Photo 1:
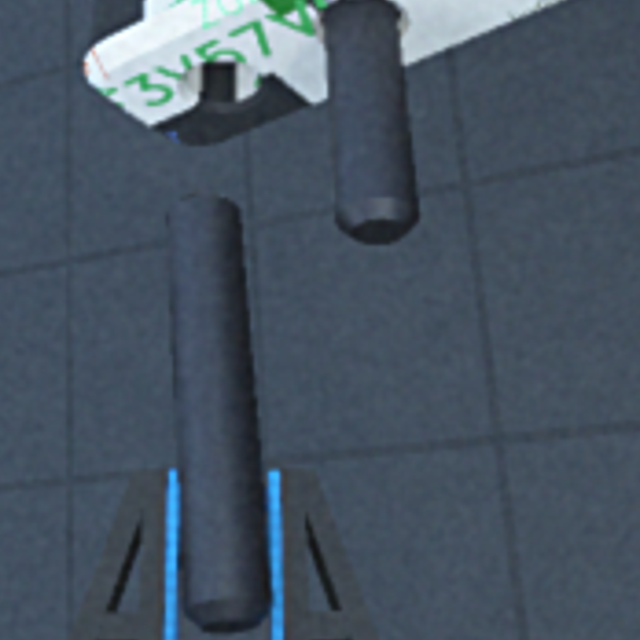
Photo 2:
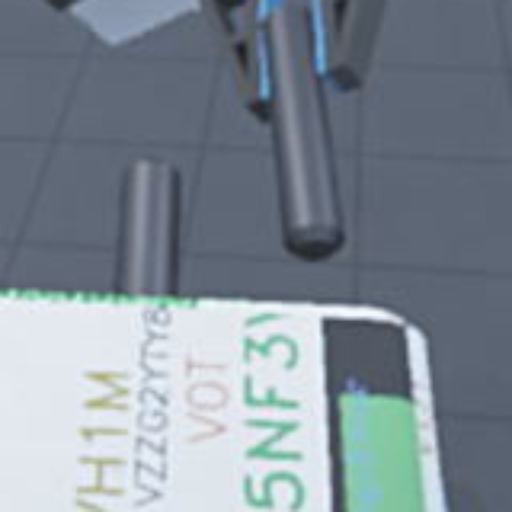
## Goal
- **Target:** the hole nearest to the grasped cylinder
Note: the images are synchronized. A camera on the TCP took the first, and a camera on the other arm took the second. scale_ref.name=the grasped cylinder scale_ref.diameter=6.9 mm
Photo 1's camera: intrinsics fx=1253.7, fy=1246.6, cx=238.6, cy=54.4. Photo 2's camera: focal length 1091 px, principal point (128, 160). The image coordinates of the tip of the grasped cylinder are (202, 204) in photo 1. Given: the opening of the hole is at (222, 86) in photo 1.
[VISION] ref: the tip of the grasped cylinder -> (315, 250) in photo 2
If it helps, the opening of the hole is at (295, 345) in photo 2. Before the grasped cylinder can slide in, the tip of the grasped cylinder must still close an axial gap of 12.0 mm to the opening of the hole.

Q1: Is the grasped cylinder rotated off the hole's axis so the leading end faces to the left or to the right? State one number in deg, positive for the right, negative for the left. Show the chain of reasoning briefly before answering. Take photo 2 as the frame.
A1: Leading end at (315, 250)
30 mm back along its center line: (291, 54)
If it were straight, that would be at (304, 48)
The difference has a component of 13.6 px to the left
At about 7.92 px/mm, that's 13.6 / 7.92 = 1.7 mm
Its back end leans asin(1.7 / 30) = 3° that way, so its leading end points to the right
Final answer: 3
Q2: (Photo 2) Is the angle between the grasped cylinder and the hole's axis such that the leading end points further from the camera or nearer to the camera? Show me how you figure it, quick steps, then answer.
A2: Leading end at (315, 250)
30 mm back along its center line: (291, 54)
If it were straight, that would be at (304, 48)
The difference has a component of 5.0 px further from the camera
At about 5.19 px/mm, that's 5.0 / 5.19 = 1.0 mm
Its back end leans asin(1.0 / 30) = 2° that way, so its leading end points nearer to the camera
Final answer: nearer
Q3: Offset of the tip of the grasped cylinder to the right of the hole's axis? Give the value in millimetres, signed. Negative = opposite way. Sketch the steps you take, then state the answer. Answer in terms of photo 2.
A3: Leading end at (315, 250), hole at (295, 345)
Gap along the axis ≈ 12.0 mm
Pushed straight in, it lands at (320, 349)
Its miss has a component of 25.0 px to the right
Scale that way ≈ 9.67 px/mm
Offset = 25.0 / 9.67 = 2.6 mm
Final answer: 2.6
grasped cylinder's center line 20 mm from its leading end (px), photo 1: (216, 410)
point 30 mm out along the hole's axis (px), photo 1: (222, 377)
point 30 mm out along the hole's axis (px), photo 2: (287, 119)
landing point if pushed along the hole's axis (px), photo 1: (204, 99)
